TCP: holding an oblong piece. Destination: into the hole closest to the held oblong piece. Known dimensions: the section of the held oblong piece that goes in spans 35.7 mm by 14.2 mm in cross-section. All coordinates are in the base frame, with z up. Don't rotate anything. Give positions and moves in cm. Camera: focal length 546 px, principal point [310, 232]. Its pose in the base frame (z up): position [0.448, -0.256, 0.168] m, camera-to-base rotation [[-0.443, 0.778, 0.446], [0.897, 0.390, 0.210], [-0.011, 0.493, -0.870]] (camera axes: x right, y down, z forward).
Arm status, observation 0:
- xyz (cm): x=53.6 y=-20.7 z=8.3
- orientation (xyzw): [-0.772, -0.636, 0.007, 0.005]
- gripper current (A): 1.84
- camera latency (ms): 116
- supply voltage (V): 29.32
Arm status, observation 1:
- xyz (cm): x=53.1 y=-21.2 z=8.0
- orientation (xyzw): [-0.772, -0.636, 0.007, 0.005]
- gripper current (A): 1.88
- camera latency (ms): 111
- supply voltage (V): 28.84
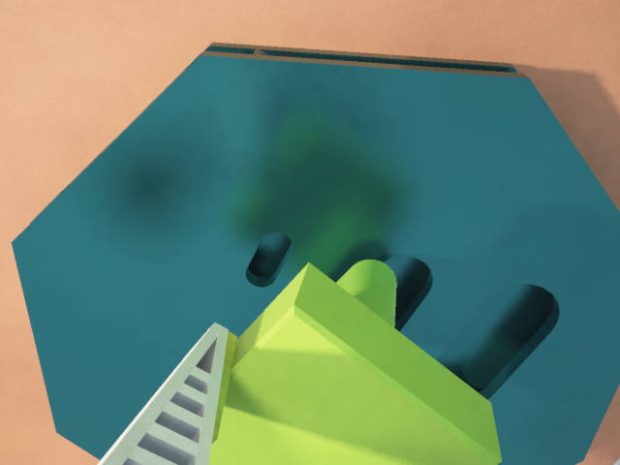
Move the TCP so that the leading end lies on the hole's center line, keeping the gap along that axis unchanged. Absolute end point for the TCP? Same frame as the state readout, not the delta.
x=53.1 y=-19.9 z=8.0

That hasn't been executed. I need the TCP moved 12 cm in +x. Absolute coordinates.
x=65.1 y=-21.2 z=8.0

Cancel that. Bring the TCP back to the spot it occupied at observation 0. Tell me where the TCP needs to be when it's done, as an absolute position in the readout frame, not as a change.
x=53.6 y=-20.7 z=8.3
